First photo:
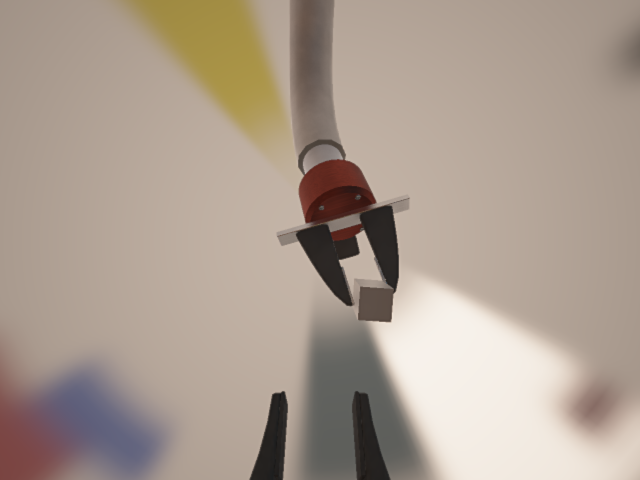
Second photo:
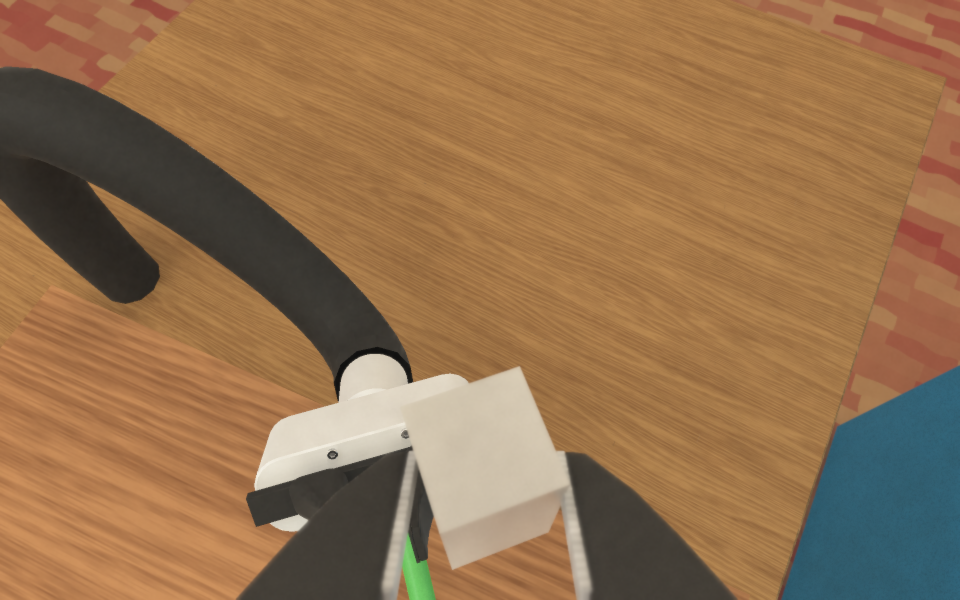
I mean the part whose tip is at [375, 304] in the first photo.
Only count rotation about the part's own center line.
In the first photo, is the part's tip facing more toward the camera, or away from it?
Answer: Toward
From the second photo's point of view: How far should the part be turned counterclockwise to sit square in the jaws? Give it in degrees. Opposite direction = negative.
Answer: -20
